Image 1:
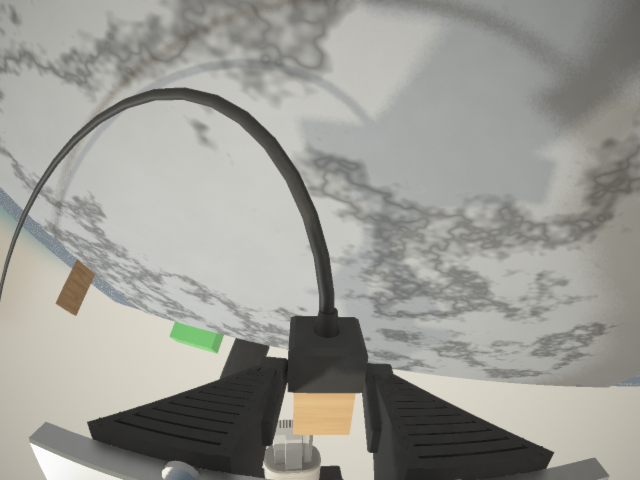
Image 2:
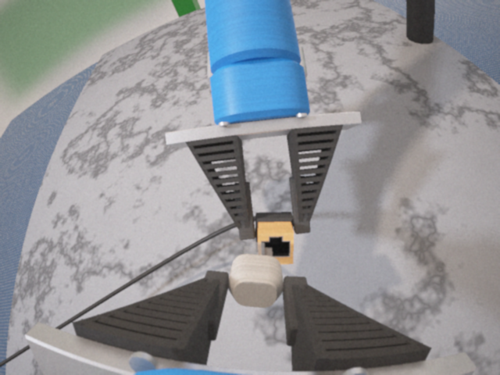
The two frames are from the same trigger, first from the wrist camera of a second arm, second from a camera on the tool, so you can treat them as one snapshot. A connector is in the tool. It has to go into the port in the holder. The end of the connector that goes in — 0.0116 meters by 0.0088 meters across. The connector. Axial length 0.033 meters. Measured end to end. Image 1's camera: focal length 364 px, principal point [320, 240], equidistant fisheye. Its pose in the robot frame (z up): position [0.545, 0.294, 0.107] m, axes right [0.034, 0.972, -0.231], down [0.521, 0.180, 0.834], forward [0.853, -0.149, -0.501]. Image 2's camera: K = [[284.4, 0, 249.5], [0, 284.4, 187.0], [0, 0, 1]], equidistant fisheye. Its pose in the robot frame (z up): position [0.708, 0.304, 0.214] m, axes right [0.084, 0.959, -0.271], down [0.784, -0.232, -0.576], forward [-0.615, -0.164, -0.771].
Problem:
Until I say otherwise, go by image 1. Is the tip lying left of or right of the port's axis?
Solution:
left

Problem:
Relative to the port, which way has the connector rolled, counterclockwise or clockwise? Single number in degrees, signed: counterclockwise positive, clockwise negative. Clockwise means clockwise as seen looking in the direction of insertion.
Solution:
-6
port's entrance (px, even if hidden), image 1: [320, 416]
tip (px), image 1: [292, 426]
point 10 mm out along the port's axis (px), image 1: [318, 438]
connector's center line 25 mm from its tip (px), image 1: [291, 473]
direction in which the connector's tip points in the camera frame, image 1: [0.05, -0.96, -0.29]
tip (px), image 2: [257, 253]
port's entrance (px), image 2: [275, 249]
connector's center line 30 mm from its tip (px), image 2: [255, 290]
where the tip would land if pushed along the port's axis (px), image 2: [257, 249]
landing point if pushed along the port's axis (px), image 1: [292, 415]

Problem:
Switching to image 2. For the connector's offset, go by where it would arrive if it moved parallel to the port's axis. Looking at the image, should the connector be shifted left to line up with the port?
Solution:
No

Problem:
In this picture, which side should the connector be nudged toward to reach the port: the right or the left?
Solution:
It should be nudged toward the right.
